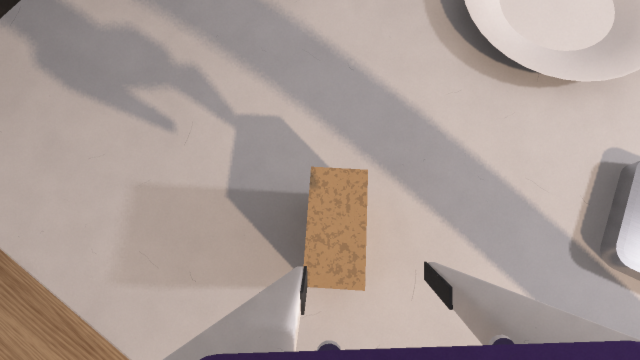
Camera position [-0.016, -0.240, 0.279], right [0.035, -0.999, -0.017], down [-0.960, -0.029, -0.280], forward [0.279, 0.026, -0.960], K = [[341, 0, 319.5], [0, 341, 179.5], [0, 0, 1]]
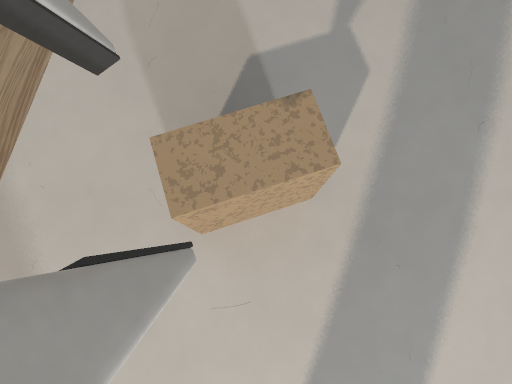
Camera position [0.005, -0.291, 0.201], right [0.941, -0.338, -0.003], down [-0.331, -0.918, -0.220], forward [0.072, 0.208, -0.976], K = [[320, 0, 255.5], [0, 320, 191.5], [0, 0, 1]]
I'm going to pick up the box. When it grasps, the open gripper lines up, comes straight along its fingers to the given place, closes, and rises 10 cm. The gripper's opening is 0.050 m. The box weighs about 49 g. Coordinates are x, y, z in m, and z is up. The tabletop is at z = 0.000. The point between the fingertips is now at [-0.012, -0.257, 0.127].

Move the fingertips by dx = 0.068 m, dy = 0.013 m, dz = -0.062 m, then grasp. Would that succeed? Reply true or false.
true

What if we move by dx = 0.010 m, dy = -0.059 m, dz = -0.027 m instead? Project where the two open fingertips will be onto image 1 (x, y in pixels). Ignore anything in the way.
[426, 259] and [525, 255]

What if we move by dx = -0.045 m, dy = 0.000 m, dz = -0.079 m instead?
[310, 351] and [392, 349]

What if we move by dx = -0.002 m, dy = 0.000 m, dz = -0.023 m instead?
[309, 279] and [411, 276]

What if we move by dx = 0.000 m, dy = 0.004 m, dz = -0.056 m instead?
[305, 275] and [390, 272]

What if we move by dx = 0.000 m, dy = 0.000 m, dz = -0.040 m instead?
[311, 275] and [403, 272]

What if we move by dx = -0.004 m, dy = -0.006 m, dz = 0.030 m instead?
[318, 285] and [464, 280]

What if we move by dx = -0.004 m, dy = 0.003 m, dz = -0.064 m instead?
[307, 283] and [389, 280]

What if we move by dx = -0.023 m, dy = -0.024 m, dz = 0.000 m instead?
[362, 333] and [484, 329]
